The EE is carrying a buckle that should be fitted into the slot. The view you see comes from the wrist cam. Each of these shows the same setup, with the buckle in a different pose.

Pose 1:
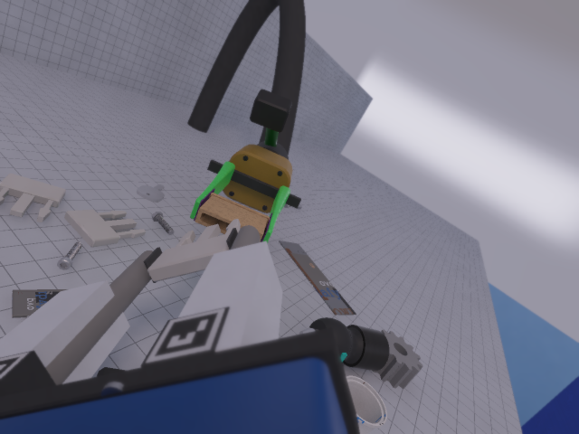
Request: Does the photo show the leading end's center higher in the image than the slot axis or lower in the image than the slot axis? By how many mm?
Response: higher, 1 mm
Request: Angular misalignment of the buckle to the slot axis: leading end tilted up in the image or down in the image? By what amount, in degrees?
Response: up, 0.4 degrees
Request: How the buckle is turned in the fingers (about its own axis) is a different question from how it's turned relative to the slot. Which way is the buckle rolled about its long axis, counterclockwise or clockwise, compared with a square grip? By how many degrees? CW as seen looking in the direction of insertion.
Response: 0.0 degrees
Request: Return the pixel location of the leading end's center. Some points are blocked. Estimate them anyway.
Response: (214, 228)
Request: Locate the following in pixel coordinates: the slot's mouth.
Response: (228, 228)
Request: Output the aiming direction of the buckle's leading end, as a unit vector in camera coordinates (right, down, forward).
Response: [0.03, -0.33, 0.94]

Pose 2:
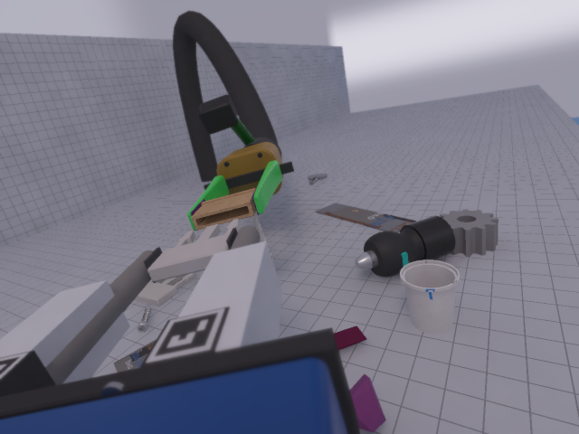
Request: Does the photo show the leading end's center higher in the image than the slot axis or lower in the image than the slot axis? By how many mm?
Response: 0 mm
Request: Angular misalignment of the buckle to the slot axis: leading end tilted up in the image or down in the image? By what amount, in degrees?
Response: 0.0 degrees
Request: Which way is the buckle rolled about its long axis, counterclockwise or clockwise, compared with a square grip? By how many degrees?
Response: 0.0 degrees
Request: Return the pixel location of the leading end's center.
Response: (214, 228)
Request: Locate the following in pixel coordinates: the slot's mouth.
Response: (222, 216)
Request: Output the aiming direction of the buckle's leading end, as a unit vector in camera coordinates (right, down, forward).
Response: [0.03, -0.33, 0.94]

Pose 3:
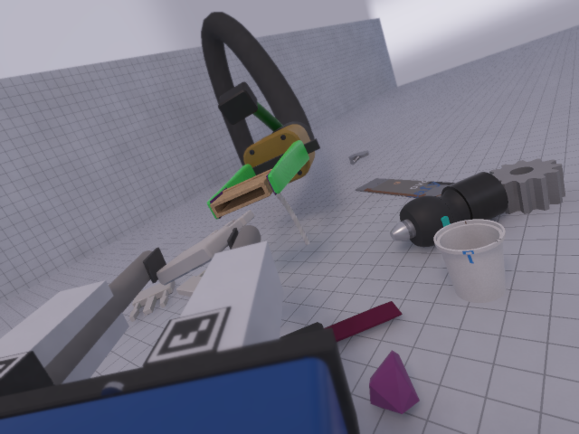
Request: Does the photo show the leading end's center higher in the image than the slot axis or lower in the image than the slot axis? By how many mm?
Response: lower, 6 mm
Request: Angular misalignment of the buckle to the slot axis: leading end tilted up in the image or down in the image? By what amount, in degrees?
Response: up, 3.5 degrees
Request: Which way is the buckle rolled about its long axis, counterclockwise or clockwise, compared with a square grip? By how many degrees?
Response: counterclockwise, 19.1 degrees
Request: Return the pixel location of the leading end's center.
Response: (233, 224)
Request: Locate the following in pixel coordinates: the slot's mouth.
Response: (239, 200)
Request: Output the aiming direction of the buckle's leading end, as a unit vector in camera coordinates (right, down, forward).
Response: [0.36, -0.40, 0.85]

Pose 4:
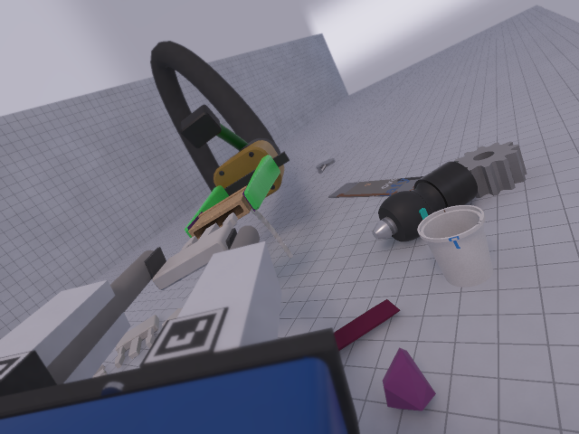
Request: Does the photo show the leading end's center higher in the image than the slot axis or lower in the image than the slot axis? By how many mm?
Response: 0 mm
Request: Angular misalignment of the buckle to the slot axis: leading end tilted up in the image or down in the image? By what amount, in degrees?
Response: down, 0.1 degrees
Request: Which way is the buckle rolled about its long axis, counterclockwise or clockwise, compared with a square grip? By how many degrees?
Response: counterclockwise, 16.3 degrees
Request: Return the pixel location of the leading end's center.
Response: (213, 228)
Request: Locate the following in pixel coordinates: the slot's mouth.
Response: (218, 222)
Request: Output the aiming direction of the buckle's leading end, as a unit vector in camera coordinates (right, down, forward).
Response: [0.03, -0.33, 0.94]
